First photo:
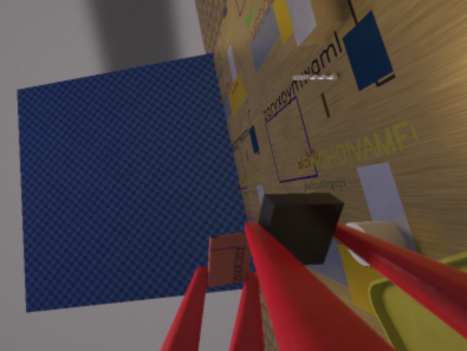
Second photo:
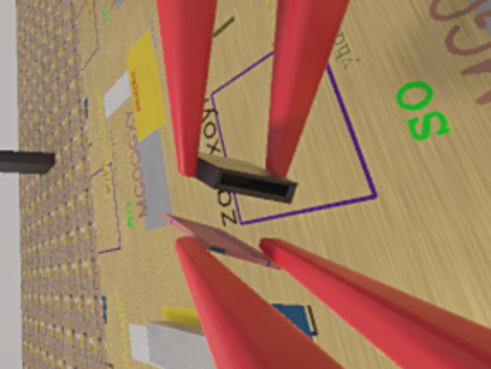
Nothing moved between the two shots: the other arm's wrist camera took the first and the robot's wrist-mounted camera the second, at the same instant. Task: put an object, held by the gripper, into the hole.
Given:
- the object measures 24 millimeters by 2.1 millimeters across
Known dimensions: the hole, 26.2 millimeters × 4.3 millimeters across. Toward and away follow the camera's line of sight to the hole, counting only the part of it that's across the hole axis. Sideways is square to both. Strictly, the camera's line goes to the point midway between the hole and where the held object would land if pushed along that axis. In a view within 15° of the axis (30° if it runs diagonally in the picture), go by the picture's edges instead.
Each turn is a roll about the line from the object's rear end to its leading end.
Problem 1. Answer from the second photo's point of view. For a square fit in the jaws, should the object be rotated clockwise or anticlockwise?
Anticlockwise
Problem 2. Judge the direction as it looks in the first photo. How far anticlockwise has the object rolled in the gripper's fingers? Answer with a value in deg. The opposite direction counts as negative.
16
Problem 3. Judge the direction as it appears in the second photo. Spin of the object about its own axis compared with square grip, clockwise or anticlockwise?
Clockwise
